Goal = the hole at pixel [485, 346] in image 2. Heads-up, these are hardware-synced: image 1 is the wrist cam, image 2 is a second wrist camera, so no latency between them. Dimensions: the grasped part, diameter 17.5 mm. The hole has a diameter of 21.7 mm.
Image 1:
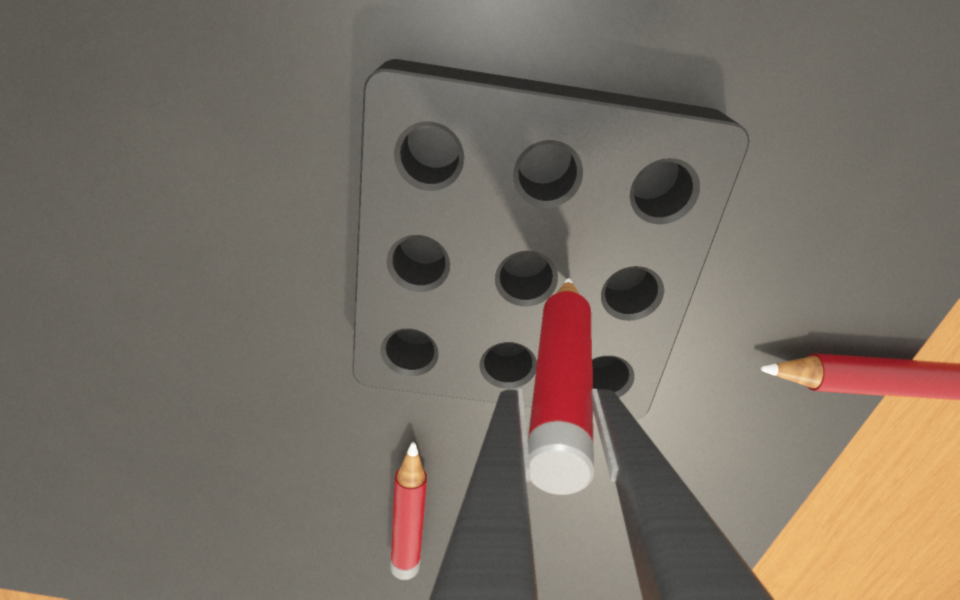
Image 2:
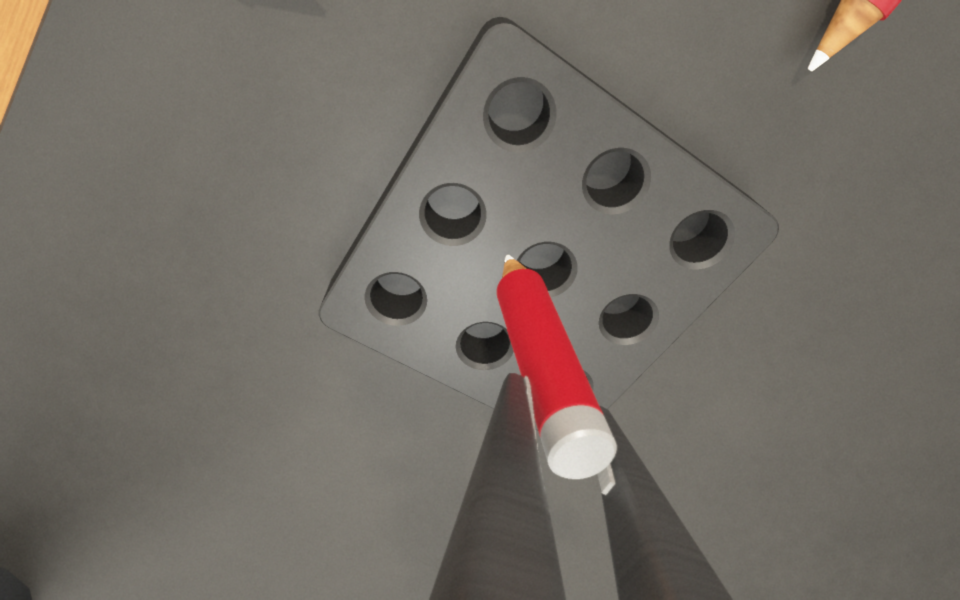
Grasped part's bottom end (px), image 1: [568, 280]
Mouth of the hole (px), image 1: [548, 174]
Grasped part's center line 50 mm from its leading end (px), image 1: [564, 352]
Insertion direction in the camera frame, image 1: [0.03, -0.50, 0.87]
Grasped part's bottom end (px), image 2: [508, 257]
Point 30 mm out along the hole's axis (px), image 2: [487, 391]
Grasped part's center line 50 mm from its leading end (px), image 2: [536, 332]
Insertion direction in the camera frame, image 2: [-0.03, -0.51, 0.86]
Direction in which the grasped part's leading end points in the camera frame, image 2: [-0.14, -0.54, 0.83]
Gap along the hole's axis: 1.3 mm
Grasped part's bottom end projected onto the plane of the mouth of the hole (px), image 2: [507, 255]
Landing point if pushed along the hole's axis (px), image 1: [568, 279]
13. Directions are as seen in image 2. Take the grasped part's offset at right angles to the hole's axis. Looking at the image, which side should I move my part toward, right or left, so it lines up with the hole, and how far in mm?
Left, 12.9 mm
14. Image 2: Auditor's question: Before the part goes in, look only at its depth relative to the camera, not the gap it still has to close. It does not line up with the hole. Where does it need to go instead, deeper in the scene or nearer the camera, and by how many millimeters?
Deeper in the scene, 42.6 mm
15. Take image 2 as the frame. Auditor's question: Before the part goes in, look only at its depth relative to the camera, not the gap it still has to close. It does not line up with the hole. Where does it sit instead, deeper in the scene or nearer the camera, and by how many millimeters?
Nearer the camera, 42.6 mm
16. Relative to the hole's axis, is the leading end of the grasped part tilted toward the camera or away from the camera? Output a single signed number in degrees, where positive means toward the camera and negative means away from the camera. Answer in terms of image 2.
3
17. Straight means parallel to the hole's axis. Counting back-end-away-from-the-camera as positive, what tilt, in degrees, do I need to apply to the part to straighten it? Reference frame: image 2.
-3 degrees
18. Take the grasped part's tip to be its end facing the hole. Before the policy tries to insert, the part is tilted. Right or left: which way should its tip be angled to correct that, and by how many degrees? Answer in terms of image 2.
Right, 6 degrees
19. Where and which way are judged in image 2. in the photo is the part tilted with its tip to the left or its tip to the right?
left
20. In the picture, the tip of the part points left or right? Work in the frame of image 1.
right
